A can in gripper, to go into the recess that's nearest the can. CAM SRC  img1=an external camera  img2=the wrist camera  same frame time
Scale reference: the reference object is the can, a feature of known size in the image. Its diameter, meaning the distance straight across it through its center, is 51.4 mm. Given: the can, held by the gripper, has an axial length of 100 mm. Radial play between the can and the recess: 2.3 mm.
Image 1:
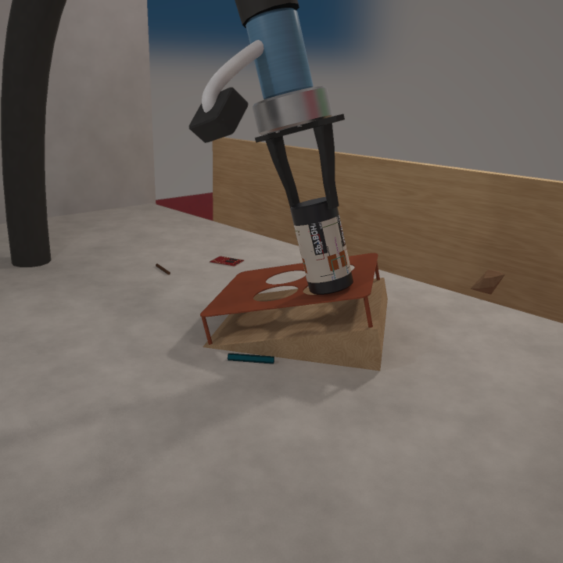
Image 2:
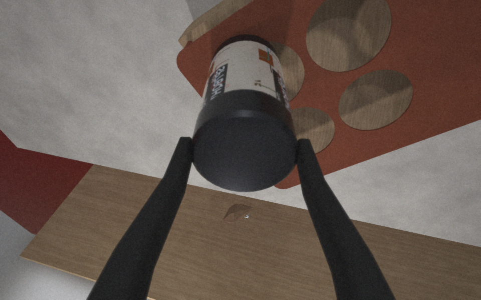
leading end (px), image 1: (331, 287)
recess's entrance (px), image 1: (326, 286)
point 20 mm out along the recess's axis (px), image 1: (323, 270)
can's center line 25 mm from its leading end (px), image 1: (327, 266)
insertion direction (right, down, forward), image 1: [0.20, 0.94, 0.28]
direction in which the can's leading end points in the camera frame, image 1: [0.23, 0.94, 0.24]
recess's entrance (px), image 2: (267, 78)
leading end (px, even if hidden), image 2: (245, 69)
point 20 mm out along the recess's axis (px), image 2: (267, 90)
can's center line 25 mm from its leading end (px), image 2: (245, 84)
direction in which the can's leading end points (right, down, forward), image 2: [0.02, -0.65, 0.76]
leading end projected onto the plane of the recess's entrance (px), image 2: (246, 67)
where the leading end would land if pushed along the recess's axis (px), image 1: (332, 289)
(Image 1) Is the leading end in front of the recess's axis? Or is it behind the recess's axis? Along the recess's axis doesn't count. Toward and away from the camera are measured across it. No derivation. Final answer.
in front
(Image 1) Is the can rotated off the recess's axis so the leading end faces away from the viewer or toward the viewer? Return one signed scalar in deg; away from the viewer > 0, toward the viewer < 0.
-2
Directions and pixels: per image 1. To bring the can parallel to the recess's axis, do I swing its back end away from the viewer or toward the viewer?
toward
